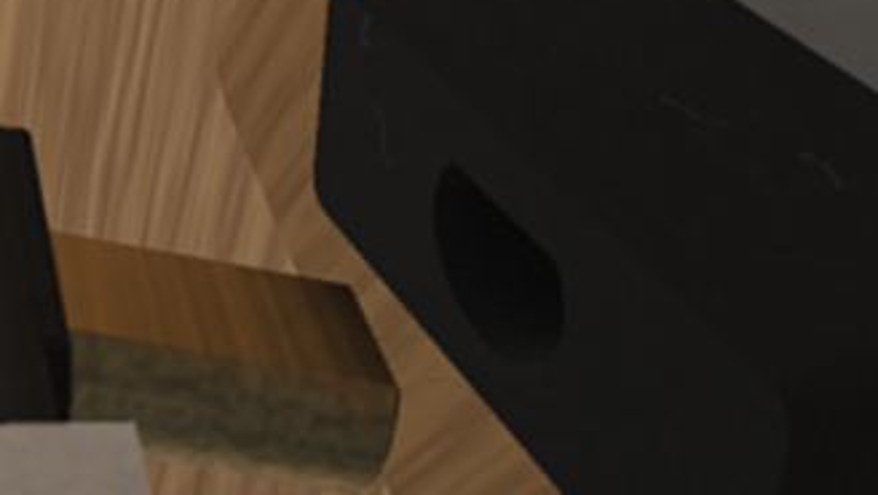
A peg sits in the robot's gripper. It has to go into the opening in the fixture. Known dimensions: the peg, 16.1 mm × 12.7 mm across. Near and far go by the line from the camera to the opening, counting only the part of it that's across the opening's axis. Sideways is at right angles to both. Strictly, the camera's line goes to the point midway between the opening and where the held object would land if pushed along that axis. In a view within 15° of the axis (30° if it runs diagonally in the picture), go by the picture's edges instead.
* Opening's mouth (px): x=494, y=260
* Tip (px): x=362, y=383
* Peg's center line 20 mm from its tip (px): x=116, y=339
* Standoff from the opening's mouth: 17.3 mm
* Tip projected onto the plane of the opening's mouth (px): x=548, y=335
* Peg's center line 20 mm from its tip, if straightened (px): x=130, y=443

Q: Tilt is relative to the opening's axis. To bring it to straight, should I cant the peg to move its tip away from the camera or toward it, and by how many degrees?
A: Tip away from the camera, 3°

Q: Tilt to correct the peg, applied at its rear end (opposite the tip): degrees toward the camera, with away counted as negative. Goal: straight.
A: 3°

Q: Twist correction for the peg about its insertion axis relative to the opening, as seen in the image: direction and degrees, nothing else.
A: clockwise 6°

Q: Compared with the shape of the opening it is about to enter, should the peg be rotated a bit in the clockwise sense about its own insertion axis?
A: Yes

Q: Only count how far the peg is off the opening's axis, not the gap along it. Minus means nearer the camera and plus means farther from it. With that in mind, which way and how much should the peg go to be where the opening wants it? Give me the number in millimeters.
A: +3.8 mm

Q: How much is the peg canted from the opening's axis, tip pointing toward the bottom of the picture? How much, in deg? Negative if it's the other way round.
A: 22

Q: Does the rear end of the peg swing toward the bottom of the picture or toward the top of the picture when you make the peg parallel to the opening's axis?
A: Down

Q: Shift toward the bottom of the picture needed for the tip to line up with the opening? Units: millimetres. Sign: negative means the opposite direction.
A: -6.6
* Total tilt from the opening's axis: 22°
